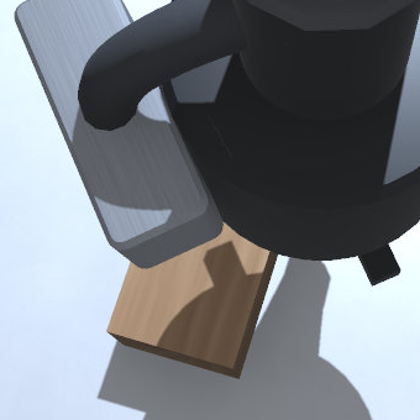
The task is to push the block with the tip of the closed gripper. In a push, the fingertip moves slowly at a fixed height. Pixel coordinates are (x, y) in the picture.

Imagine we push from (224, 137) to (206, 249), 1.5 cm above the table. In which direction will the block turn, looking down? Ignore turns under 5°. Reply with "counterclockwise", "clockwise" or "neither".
neither

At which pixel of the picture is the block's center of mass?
(198, 285)

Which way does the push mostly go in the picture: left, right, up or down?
down
